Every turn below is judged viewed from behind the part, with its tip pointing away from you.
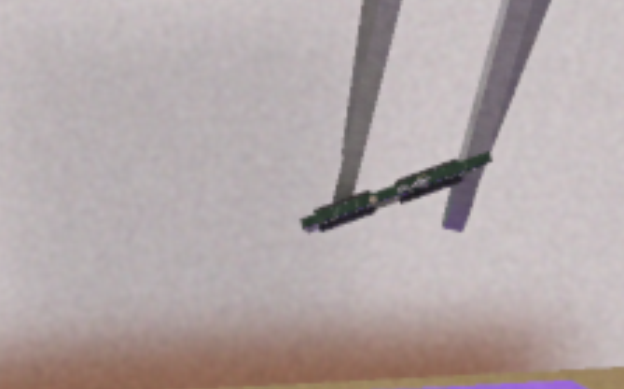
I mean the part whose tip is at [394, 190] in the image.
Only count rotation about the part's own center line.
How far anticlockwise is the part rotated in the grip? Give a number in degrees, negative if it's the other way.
-32

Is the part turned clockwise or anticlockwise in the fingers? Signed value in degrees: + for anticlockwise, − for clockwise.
-32
